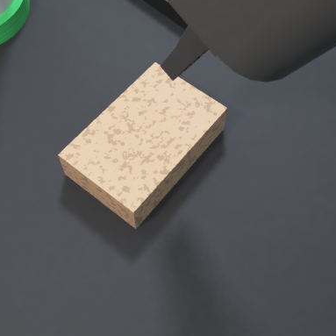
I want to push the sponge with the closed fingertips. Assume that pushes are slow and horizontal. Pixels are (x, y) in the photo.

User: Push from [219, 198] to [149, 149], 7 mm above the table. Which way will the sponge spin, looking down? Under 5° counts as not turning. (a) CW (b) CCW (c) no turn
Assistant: c
